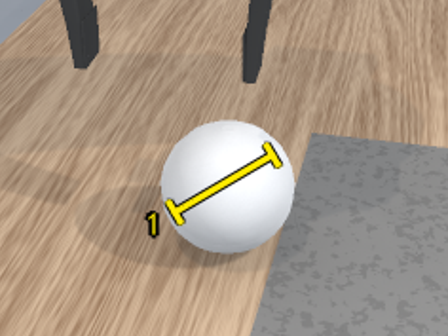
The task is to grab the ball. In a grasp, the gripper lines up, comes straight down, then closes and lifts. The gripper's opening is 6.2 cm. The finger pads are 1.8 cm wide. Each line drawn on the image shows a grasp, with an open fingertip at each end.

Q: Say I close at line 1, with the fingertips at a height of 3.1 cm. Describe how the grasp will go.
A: It's held firmly, and lifts cleanly.
